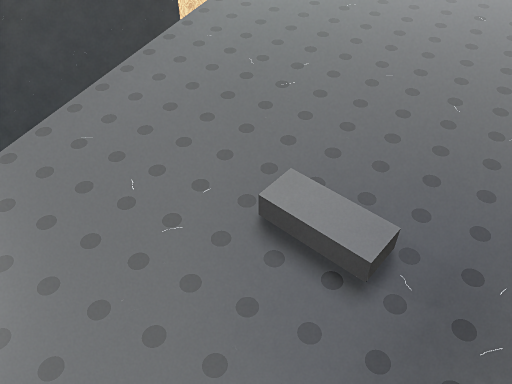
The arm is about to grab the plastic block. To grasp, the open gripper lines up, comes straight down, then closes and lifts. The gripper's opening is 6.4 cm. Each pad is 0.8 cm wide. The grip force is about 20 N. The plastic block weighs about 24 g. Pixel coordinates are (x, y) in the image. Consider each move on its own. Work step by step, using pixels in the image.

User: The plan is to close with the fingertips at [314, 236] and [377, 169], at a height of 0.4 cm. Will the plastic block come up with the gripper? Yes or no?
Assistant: Way in: a finger hits the plastic block at [307, 219].
Answer: No

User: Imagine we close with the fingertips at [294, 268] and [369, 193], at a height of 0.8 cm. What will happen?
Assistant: Way in: clear.
The fingers overlap it by 0.7 cm from their tips.
Width at the pads: 2.6 cm
Once gripped, the pads press on it head-on.
Weight: about 24 g
Center of mass: [325, 220], 0.6 cm horizontally from the middle of where it's gripped
The pads can hold that.
Answer: It's held firmly, and lifts cleanly.

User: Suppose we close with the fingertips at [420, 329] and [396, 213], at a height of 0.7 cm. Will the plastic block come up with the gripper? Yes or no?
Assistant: Way in: clear.
The fingers overlap it by 0.8 cm from their tips.
They only catch its edge, so the first finger pushes it aside.
Answer: No

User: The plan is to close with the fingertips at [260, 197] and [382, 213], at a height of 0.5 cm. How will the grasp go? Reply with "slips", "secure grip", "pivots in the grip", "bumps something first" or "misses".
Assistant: Way in: clear.
The fingers overlap it by 1.0 cm from their tips.
They meet a corner or a slope.
That's too steep for friction to hold.
Answer: slips

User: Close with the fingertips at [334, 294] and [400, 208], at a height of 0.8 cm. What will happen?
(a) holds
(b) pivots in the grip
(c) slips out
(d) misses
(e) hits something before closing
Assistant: Way in: clear.
The fingers overlap it by 0.7 cm from their tips.
Width at the pads: 2.6 cm
Once gripped, the pads press on it head-on.
Weight: about 24 g
Center of mass: [325, 220], 2.6 cm horizontally from the middle of where it's gripped
The pads can hold that.
Answer: a

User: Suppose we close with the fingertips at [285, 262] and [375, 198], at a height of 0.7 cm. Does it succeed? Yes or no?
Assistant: Way in: clear.
The fingers overlap it by 0.8 cm from their tips.
Width at the pads: 2.7 cm
Once gripped, the pads press on it about 10° from head-on.
Weight: about 24 g
Center of mass: [325, 220], 0.6 cm horizontally from the middle of where it's gripped
The pads can hold that.
Answer: Yes
